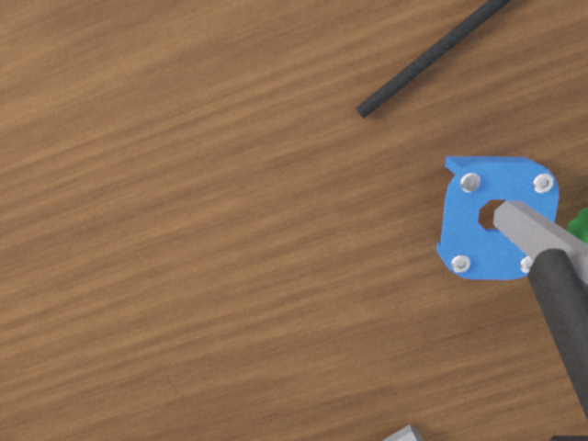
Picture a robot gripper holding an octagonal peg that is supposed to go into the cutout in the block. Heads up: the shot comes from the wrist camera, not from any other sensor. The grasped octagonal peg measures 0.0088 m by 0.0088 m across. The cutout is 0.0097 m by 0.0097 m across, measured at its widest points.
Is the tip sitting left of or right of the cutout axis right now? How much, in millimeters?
2 mm left

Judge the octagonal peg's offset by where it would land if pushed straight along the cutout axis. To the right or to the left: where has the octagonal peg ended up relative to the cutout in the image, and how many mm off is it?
To the left, 2 mm

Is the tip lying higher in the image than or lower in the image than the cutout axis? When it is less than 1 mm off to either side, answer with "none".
higher

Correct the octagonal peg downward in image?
Yes

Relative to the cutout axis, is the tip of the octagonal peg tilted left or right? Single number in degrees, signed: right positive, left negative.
0

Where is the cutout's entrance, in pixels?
(495, 215)

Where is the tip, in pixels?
(511, 217)

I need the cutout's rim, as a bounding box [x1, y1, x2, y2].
[477, 199, 513, 231]

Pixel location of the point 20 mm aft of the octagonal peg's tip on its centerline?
(547, 245)

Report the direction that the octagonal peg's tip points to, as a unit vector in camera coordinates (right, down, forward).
[0.02, -0.31, 0.95]

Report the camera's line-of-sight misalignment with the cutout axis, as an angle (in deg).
28

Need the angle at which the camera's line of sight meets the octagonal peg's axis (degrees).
28

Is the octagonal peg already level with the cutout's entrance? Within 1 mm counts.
no

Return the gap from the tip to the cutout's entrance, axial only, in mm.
14

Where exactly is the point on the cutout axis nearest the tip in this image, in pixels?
(515, 232)

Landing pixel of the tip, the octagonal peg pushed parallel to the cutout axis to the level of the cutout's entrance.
(491, 201)

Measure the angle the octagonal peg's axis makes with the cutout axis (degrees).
1
